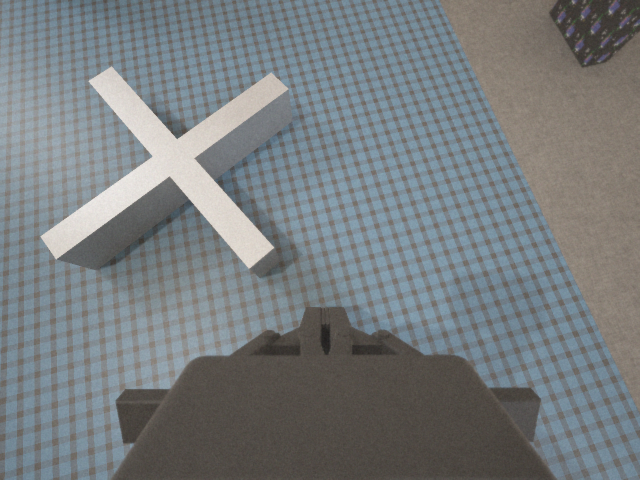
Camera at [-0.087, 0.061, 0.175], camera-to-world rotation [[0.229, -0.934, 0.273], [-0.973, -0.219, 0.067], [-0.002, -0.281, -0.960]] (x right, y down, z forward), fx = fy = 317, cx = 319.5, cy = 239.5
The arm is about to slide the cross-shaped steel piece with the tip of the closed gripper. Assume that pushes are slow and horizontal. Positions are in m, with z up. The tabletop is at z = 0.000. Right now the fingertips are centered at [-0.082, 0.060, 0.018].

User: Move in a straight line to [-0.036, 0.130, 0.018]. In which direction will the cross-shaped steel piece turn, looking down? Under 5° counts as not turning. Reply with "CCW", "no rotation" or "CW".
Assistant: no rotation
